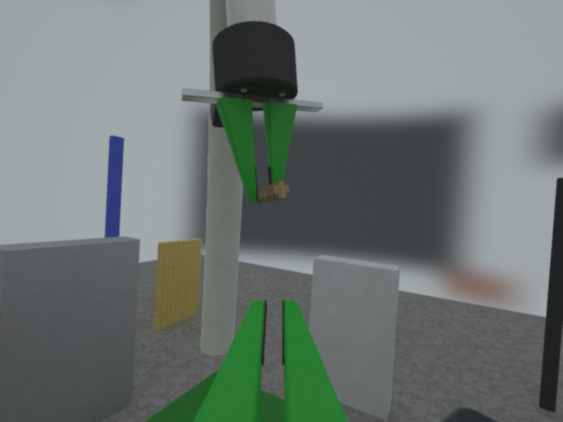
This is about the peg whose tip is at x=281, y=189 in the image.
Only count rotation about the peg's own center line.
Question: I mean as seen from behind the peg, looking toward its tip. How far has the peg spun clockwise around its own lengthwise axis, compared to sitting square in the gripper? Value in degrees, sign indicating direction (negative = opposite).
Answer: 5
